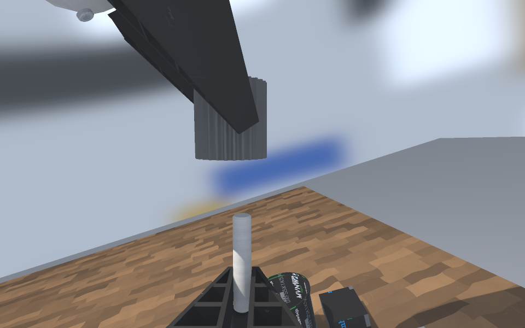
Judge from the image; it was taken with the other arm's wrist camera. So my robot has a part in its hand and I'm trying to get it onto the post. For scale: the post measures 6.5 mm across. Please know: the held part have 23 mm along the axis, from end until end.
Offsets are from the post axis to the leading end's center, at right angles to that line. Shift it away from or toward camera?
Away

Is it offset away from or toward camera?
Toward

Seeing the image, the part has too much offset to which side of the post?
The left

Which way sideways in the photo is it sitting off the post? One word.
left

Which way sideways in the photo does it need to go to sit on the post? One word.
right
